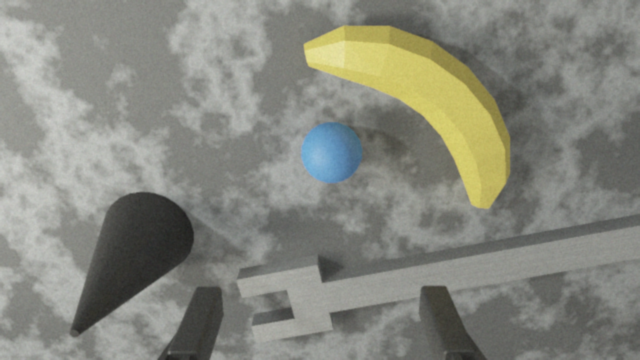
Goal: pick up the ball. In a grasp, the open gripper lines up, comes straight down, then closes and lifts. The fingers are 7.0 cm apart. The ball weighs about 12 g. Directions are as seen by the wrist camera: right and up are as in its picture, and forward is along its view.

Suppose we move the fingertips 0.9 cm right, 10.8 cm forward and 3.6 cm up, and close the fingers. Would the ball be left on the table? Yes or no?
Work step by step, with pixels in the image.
Open fingertips: (276, 192) and (395, 192)
Their height above the table: 0.7 cm
Way in: clear.
Between the pads: nothing. They close 0.6 cm to the side of it.
Answer: Yes

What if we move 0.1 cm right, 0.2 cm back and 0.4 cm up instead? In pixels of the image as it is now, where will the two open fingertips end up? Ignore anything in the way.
(225, 291) and (425, 290)
